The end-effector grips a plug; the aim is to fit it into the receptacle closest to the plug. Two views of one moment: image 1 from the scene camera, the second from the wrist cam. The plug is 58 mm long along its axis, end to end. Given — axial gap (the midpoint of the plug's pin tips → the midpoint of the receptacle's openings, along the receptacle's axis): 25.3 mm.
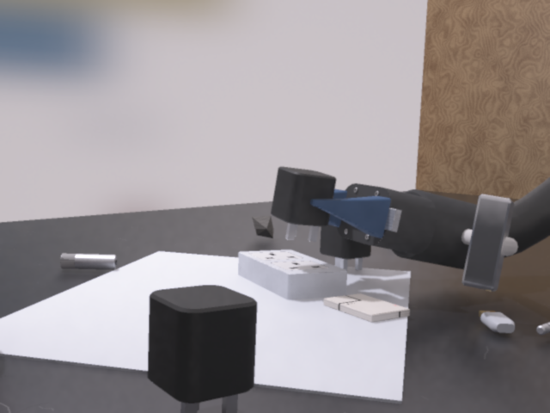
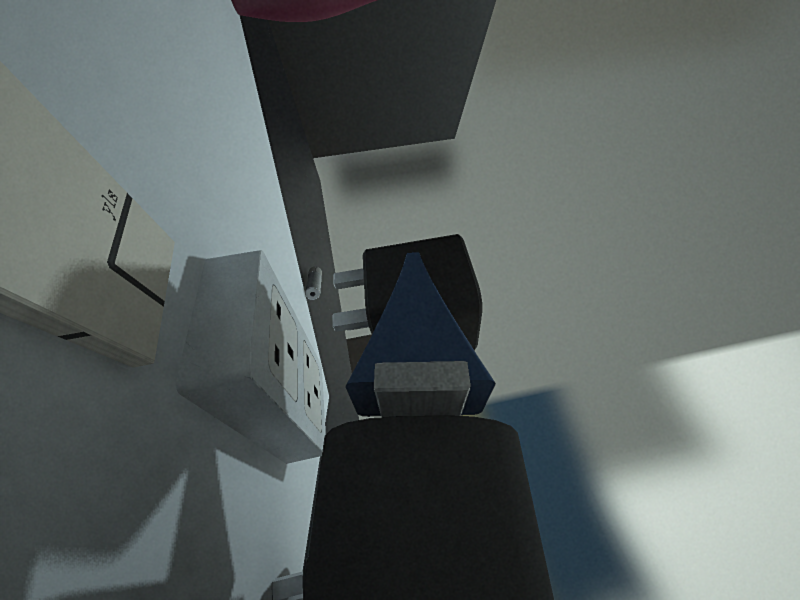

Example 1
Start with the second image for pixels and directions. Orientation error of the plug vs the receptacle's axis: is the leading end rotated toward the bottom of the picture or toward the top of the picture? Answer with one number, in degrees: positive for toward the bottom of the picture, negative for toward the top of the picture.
-1
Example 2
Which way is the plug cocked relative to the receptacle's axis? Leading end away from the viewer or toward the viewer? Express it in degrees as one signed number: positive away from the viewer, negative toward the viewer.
+7
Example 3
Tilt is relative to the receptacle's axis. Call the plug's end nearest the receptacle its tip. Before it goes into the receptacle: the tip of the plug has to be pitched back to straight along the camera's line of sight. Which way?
Toward the lens
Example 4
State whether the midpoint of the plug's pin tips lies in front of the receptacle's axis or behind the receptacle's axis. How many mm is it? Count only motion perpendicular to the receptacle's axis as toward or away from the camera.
Behind, 0.9 mm
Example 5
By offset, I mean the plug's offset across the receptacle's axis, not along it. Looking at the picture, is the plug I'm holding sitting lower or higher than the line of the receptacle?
higher
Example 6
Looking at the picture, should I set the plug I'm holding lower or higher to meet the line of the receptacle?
lower
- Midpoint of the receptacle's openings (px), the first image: [299, 265]
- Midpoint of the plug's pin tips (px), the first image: [295, 237]
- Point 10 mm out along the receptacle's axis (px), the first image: [300, 254]
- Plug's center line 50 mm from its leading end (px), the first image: [305, 180]
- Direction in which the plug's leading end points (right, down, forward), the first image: [-0.16, 0.98, 0.14]
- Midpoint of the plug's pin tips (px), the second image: [340, 313]
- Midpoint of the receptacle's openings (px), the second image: [285, 343]
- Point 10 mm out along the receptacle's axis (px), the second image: [308, 339]
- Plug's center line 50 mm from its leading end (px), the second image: [451, 295]
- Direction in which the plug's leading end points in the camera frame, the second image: [-0.99, 0.16, 0.03]
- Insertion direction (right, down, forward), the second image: [-0.98, 0.18, -0.09]
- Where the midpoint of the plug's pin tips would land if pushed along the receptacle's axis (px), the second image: [282, 324]
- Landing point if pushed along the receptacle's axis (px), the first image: [294, 266]
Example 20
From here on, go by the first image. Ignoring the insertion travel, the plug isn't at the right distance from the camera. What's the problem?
It's too close to the camera.
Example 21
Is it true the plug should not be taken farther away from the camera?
No
